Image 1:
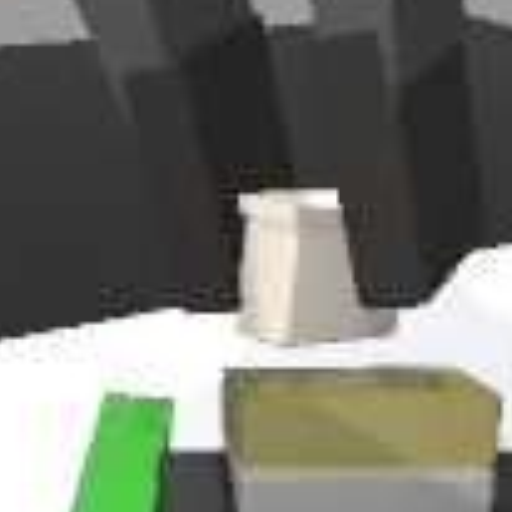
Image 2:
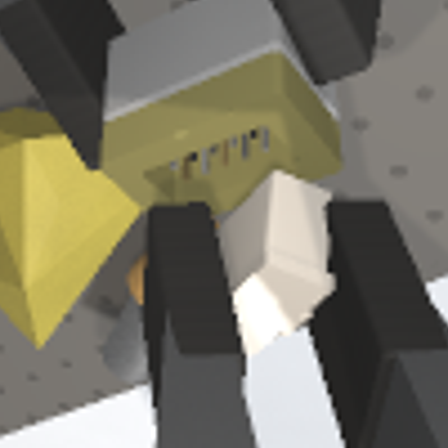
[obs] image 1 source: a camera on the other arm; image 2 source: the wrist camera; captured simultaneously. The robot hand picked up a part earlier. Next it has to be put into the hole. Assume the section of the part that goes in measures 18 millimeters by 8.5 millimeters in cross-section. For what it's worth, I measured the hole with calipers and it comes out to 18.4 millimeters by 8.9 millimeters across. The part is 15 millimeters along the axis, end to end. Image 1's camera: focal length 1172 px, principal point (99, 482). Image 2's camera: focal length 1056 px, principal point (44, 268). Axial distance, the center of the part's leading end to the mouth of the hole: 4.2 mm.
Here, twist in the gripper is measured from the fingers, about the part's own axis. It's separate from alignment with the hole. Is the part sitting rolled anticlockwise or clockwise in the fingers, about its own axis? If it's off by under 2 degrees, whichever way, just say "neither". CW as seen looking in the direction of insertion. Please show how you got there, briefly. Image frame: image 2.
Across its leading end, its midline runs from (239, 205) to (296, 228)
Square in the fingers, that would run from (236, 211) to (301, 221)
So it's rolled about 20° clockwise
Answer: clockwise

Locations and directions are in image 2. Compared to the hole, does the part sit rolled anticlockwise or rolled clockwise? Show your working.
Across its leading end, its midline runs from (239, 205) to (296, 228)
Matched to the hole, that would run from (252, 197) to (283, 234)
So it's rolled about 32° anticlockwise
Answer: anticlockwise

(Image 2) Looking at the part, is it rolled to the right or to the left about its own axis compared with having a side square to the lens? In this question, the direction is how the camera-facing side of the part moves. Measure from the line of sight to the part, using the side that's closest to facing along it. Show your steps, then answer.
Across its leading end, its midline runs from (239, 205) to (296, 228)
Square to the camera, that would run from (235, 213) to (301, 219)
So it's rolled about 26° to the right
Answer: right

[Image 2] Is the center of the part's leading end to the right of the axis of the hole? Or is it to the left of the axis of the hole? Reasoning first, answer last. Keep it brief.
Leading end at (268, 216), hole at (219, 168)
Gap along the axis ≈ 4.2 mm
Pushed straight in, it lands at (267, 191)
Its miss has a component of 48.1 px to the right
Scale that way ≈ 7.72 px/mm
Offset = 48.1 / 7.72 = 6.2 mm
Answer: right

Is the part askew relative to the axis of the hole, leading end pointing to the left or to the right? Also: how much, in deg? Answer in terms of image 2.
6 degrees right

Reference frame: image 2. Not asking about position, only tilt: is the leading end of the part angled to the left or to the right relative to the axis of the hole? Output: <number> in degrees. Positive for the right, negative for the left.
6

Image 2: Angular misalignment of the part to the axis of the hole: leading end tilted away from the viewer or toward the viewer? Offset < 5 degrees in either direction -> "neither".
neither

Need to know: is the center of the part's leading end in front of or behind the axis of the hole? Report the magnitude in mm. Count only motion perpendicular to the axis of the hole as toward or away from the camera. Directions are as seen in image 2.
5.4 mm behind

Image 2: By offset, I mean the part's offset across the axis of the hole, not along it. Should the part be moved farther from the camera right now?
No
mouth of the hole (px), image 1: (354, 382)
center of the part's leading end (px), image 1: (315, 333)
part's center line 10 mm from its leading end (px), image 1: (328, 245)
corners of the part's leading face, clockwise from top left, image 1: (231, 330), (346, 318), (398, 336), (281, 349)
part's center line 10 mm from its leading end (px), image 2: (261, 279)
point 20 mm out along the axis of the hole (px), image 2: (219, 299)
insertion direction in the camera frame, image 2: [0.09, -0.84, 0.54]
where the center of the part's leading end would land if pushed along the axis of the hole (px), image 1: (314, 369)

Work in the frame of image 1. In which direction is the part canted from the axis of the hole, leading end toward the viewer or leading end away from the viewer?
away
